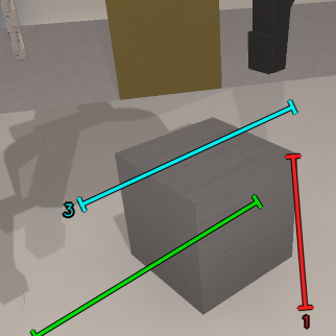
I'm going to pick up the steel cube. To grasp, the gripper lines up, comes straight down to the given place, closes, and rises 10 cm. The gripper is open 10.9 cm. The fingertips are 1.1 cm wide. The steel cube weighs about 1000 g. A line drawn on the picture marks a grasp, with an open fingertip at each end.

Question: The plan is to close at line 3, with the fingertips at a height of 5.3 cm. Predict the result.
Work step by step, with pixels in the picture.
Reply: Open fingertips: [81, 204] and [292, 107]
Way in: clear.
Between the pads: nothing. They close 0.2 cm short of it.
Answer: The fingers miss it, and close on air.
